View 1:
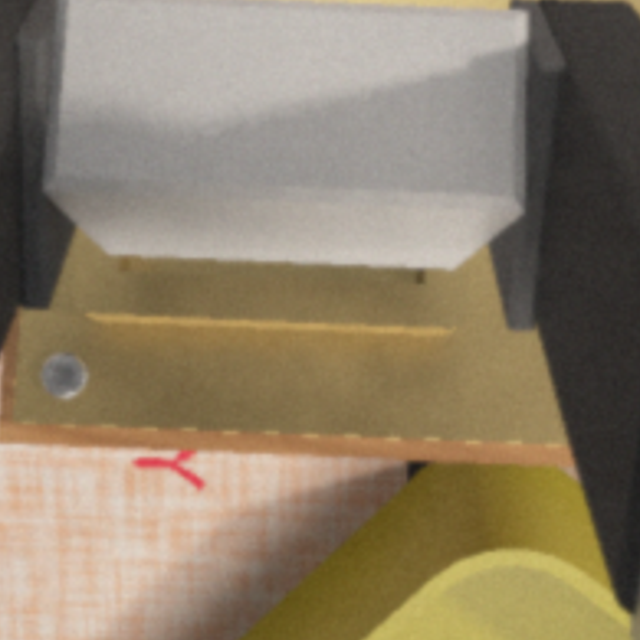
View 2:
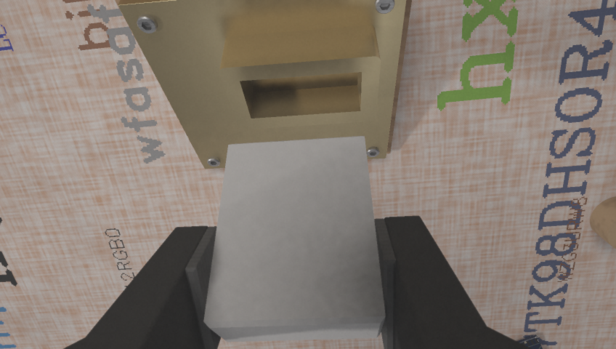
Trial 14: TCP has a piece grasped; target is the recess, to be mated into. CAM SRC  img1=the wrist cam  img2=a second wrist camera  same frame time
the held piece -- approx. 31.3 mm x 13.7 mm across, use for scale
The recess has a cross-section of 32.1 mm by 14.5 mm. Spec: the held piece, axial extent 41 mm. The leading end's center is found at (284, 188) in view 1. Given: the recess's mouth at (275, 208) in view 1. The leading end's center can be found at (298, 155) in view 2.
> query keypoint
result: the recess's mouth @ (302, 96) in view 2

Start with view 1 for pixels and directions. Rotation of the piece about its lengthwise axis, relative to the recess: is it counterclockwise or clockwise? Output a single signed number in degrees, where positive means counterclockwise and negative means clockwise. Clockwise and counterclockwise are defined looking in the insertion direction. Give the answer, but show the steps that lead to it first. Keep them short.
Across its leading end, its midline runs from (123, 181) to (445, 195)
Matched to the recess, that would run from (123, 181) to (445, 195)
So it's rolled about 0°
Answer: 0
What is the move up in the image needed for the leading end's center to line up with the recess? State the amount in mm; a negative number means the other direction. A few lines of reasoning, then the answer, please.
Leading end at (284, 188), recess at (275, 208)
Gap along the axis ≈ 21.0 mm
Pushed straight in, it lands at (283, 216)
Its miss has a component of 7.5 px down in the image
Scale that way ≈ 9.37 px/mm
Offset = 7.5 / 9.37 = 0.8 mm
Answer: +0.8
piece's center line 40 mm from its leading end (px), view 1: (288, 99)
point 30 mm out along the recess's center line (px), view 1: (275, 164)
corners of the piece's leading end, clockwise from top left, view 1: (128, 118), (446, 132), (443, 260), (119, 245)
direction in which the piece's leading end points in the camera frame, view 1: [-0.03, 0.20, 0.98]
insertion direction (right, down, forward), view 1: [-0.03, 0.20, 0.98]
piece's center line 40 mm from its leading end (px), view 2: (297, 327)
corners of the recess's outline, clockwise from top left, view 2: (239, 81), (361, 71), (360, 111), (251, 118)
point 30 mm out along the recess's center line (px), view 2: (302, 188)
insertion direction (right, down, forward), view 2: [-0.01, -0.82, 0.57]
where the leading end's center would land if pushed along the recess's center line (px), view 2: (299, 94)
